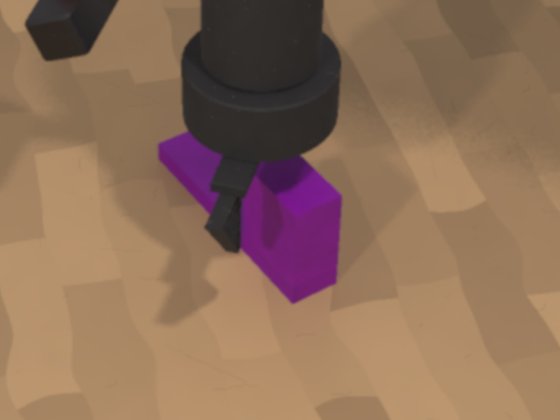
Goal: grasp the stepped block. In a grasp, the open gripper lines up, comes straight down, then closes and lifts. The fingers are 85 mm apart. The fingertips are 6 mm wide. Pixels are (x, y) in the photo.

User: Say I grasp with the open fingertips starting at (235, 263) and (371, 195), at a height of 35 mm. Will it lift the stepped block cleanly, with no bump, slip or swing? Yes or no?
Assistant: Yes
